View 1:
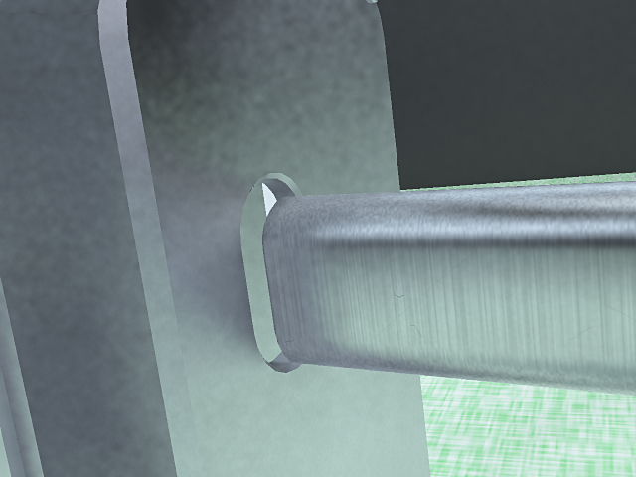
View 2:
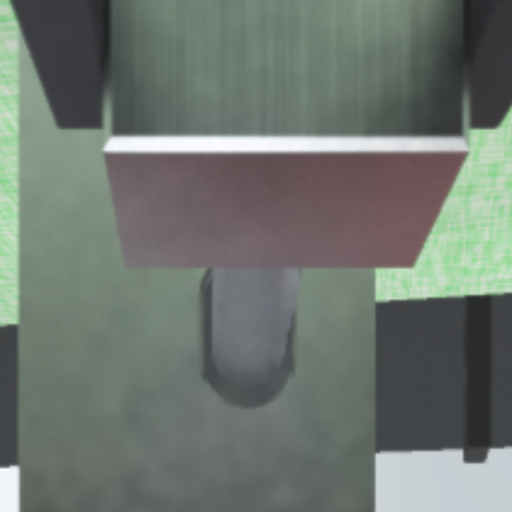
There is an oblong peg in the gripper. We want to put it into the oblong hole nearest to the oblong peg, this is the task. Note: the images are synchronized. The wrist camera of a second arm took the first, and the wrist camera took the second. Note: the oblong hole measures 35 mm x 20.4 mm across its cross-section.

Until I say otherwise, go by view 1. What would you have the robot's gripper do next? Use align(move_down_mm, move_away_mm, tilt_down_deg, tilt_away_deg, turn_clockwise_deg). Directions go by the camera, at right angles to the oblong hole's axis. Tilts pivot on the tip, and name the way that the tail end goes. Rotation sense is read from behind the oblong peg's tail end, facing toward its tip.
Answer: align(-1.2, -0.4, 0, 0, 0)
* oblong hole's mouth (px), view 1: (283, 273)
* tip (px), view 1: (290, 279)
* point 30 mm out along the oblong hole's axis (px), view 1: (437, 276)
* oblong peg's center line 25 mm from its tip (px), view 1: (416, 283)
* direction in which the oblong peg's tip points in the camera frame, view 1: [-0.85, 0.01, 0.53]
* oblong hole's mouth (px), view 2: (247, 327)
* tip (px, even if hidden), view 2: (247, 320)
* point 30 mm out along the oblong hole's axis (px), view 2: (253, 278)
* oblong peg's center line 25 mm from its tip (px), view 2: (252, 279)
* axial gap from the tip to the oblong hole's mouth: 1.1 mm
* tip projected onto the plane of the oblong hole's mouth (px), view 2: (247, 322)
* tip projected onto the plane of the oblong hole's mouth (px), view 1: (284, 279)

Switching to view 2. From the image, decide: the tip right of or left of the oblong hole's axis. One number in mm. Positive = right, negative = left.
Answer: -0.2
